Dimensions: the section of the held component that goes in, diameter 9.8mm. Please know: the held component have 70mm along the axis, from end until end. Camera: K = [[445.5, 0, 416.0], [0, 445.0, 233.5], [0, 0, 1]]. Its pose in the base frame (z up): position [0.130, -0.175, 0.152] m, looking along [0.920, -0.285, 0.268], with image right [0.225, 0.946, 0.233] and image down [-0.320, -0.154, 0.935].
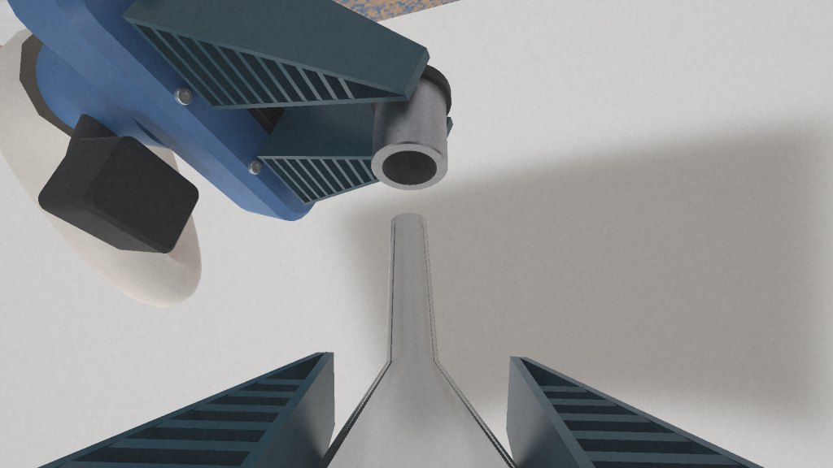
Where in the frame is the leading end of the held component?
[408, 222]
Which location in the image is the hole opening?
[409, 168]
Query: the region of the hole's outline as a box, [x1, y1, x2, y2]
[382, 150, 436, 185]
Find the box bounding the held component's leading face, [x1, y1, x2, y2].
[390, 212, 426, 231]
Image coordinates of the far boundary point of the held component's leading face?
[408, 231]
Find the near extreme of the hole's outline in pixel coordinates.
[409, 150]
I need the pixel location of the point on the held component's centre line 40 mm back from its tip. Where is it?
[413, 419]
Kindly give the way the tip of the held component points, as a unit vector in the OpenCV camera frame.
[-0.03, -0.87, 0.49]
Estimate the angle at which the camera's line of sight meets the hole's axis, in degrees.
51.7°
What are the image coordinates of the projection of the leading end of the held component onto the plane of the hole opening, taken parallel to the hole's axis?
[410, 155]
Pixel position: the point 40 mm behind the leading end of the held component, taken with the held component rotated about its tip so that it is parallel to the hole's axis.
[404, 419]
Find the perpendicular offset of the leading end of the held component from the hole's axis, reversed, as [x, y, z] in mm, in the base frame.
[3.3, -1.9, 3.6]
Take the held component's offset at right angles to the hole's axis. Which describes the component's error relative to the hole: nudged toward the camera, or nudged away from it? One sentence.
It's nudged toward the camera.
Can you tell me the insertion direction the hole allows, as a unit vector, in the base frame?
[0.74, 0.00, -0.67]
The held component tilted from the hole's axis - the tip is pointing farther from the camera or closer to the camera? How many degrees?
Closer, 0.4°
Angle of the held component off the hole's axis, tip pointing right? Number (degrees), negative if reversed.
-2.4
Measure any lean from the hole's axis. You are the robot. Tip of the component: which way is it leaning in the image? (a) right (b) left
b
